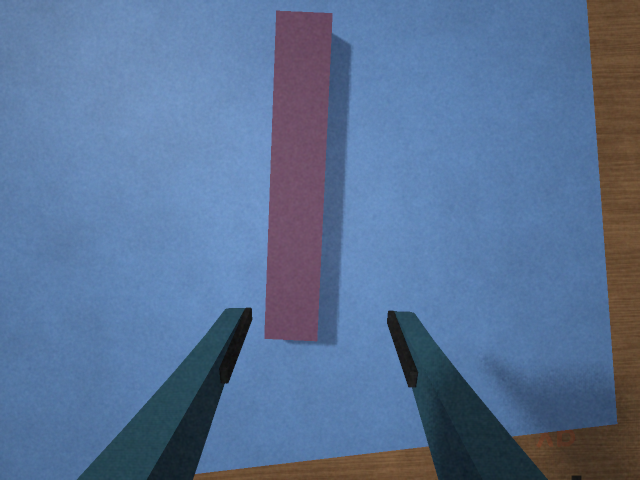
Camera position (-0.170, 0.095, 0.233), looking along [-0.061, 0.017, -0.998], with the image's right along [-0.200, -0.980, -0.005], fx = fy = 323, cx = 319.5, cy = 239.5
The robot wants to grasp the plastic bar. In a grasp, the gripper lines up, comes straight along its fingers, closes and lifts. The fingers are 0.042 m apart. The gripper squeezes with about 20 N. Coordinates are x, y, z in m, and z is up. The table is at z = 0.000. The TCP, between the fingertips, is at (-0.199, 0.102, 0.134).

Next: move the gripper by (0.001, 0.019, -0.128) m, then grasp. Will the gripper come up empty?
No

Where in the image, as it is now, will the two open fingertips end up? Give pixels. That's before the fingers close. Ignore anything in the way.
(264, 265) and (324, 266)
